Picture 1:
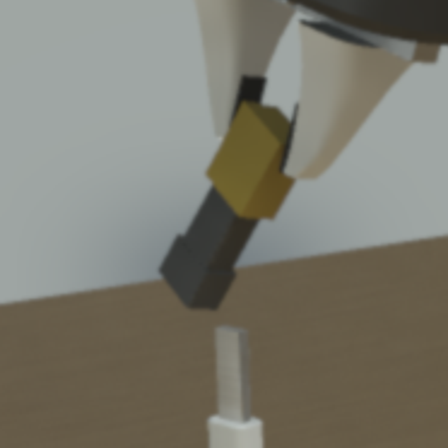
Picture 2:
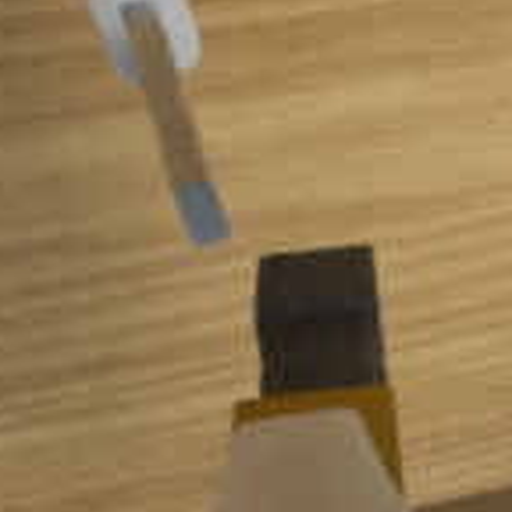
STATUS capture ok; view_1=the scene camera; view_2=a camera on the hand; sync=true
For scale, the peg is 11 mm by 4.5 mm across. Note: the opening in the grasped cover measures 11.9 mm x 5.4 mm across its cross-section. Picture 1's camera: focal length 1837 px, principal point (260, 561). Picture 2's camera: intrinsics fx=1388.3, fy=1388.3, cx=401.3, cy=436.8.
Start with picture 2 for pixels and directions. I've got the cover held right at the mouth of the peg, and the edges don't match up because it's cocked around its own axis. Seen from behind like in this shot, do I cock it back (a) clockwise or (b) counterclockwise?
b

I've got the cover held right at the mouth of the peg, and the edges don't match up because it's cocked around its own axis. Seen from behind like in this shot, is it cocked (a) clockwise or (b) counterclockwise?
a

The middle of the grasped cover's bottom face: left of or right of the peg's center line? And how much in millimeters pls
Right, 9.6 mm

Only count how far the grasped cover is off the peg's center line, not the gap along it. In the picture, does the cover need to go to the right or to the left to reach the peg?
It needs to go to the left.

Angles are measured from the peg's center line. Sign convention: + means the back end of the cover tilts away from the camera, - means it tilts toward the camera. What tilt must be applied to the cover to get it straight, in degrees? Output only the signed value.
+33

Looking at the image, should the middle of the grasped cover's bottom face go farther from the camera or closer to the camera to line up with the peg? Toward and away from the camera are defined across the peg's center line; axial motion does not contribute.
Closer

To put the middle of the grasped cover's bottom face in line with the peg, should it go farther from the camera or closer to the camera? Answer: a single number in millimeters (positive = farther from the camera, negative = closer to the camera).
-9.8
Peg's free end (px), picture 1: (231, 329)
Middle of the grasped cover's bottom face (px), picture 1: (187, 290)
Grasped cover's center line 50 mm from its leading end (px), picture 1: (258, 161)
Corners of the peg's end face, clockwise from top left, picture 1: (214, 328), (224, 325), (248, 330), (239, 332)
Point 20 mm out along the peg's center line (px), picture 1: (229, 267)
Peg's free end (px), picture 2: (202, 215)
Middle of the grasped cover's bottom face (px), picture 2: (325, 326)
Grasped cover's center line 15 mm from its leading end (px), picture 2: (326, 385)
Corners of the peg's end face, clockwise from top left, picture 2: (171, 192), (210, 180), (232, 237), (196, 249)
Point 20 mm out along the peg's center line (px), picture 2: (244, 356)
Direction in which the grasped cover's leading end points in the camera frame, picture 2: [-0.05, -0.49, 0.87]
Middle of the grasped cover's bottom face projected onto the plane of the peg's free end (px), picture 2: (296, 241)
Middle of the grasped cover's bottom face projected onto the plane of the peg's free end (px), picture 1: (188, 330)

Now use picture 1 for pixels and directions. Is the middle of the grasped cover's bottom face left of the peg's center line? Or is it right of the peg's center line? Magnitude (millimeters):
Left, 13.8 mm
